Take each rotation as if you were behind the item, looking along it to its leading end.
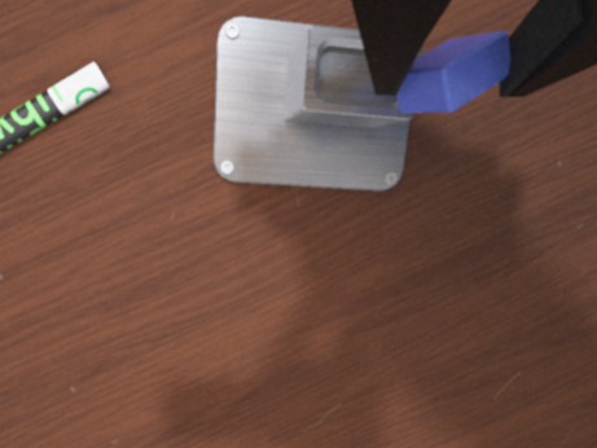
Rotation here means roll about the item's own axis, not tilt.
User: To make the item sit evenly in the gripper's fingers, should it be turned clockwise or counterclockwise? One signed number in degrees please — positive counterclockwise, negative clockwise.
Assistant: -25
